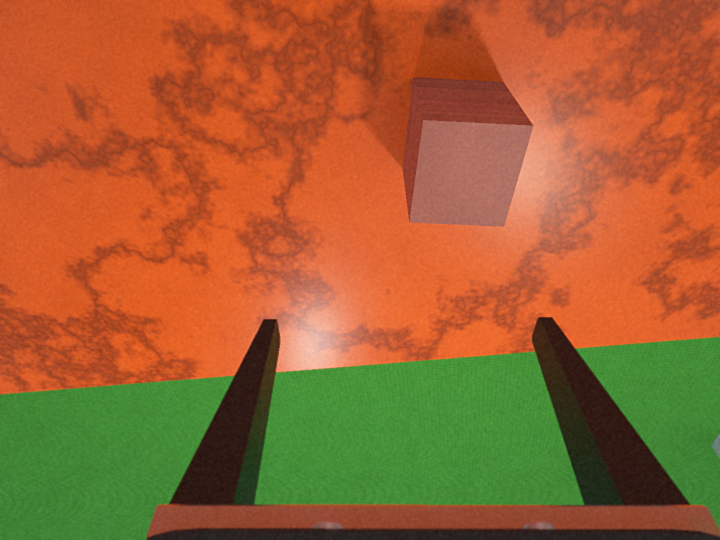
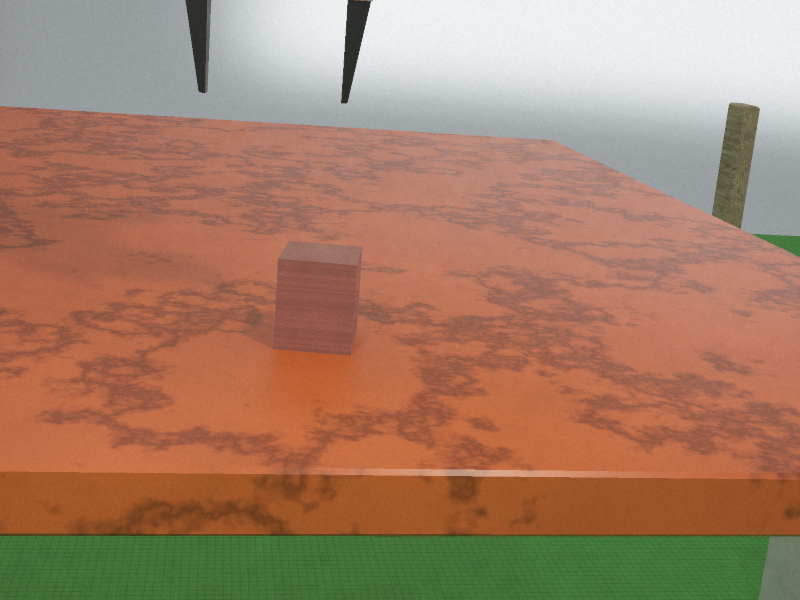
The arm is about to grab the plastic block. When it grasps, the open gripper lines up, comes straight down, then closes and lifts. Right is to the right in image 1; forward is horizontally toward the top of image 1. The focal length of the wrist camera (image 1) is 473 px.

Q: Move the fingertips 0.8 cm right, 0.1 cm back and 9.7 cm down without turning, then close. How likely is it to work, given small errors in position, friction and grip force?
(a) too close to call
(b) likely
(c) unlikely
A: c

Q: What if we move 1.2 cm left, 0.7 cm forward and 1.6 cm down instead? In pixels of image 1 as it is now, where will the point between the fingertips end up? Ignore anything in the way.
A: (363, 270)

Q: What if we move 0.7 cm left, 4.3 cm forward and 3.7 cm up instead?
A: (395, 309)

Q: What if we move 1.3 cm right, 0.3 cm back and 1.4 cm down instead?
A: (445, 302)

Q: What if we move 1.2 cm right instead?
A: (452, 328)

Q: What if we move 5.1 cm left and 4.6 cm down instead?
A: (251, 230)

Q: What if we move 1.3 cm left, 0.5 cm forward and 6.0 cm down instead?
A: (359, 198)

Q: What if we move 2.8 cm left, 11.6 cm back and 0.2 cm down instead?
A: (325, 511)

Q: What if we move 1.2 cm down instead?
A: (403, 299)
